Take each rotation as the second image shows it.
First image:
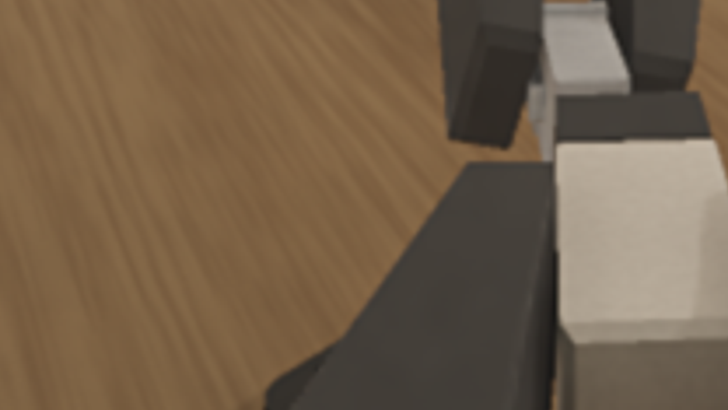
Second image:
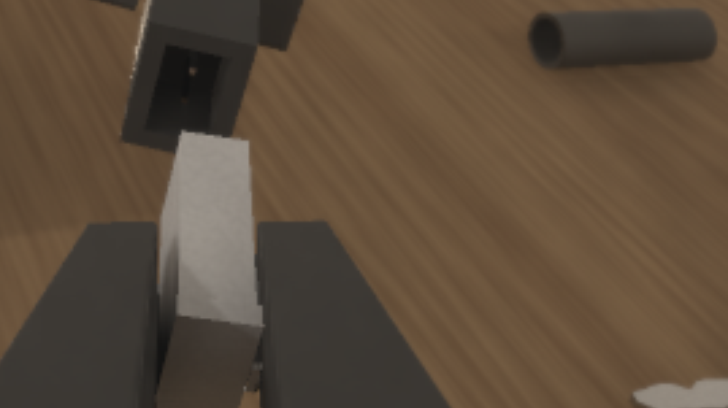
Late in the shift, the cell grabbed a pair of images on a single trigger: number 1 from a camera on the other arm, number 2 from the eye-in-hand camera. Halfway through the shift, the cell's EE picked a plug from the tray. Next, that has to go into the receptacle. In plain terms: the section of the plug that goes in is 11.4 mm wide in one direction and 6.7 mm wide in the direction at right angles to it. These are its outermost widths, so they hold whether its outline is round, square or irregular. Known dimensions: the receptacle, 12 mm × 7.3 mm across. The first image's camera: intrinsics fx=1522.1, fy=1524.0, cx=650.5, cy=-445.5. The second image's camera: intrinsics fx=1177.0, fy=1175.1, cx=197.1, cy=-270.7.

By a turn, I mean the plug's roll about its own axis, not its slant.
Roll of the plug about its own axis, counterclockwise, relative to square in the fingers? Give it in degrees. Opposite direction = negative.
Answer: -11
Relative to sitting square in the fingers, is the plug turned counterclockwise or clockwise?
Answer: Clockwise
